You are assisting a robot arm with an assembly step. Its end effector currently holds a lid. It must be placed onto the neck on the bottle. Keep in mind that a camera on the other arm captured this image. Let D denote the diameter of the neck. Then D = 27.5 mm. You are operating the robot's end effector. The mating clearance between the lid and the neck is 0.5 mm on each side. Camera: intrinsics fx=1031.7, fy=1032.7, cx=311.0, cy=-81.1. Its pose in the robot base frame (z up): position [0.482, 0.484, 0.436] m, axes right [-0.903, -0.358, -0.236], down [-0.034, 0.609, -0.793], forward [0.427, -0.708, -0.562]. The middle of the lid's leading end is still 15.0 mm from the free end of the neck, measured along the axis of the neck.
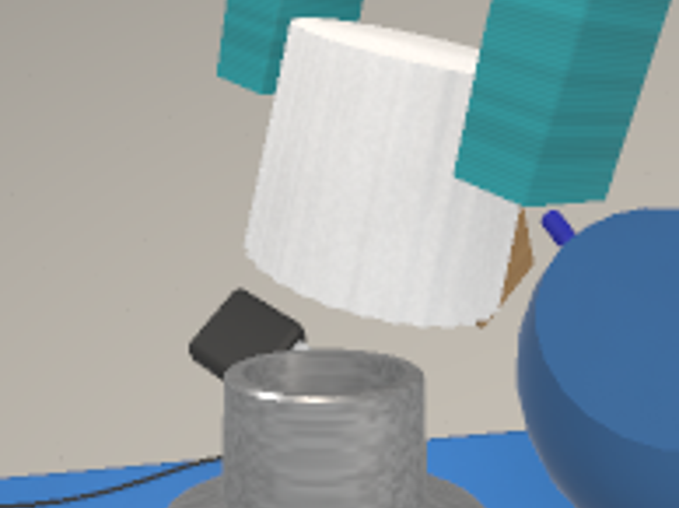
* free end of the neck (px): (323, 370)
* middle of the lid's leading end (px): (370, 269)
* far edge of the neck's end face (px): (325, 349)
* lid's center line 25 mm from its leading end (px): (410, 79)
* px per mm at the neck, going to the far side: 1.8
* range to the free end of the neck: 15.5 cm
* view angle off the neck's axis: 77 degrees
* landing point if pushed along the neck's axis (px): (373, 393)
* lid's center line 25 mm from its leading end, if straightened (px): (367, 72)

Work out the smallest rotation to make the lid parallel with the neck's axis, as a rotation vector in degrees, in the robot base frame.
[5, 11, 11]

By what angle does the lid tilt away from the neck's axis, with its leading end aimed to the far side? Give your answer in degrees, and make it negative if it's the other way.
+11

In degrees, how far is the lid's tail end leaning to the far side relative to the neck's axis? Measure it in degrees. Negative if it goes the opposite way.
-11

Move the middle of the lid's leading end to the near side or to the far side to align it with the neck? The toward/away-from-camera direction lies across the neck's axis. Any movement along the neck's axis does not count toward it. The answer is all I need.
far side

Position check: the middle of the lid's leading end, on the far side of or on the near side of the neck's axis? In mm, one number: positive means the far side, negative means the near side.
-11.5

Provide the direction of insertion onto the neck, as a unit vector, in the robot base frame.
[-0.12, 0.72, -0.68]

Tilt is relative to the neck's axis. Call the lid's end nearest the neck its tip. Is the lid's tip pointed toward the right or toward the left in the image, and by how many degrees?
Toward the left, 13°
